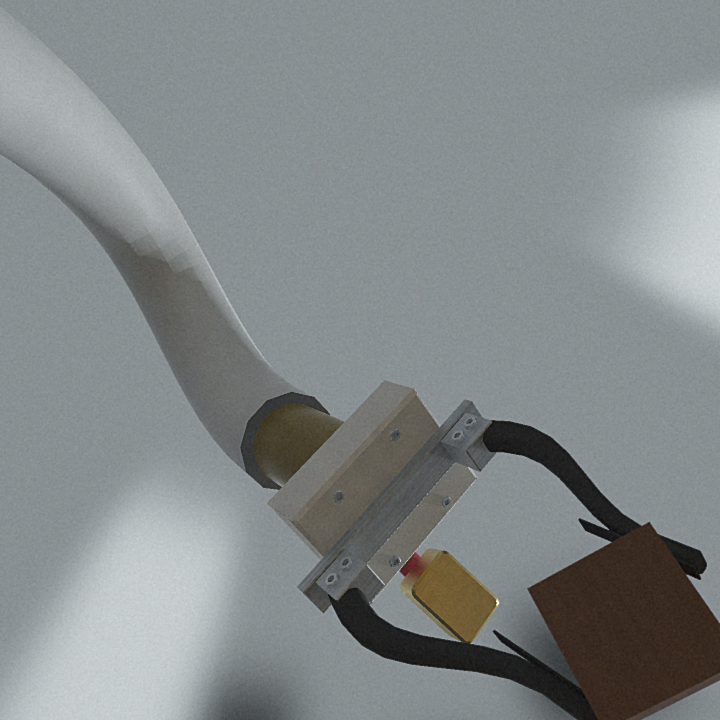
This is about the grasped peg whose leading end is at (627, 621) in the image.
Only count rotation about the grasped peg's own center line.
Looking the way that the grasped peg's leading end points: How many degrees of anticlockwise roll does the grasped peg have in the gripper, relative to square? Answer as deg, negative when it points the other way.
26

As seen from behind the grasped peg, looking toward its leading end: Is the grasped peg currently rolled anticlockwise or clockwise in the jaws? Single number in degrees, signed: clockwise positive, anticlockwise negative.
-26

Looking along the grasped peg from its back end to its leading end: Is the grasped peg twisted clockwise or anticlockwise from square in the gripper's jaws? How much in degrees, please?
anticlockwise, 26 degrees
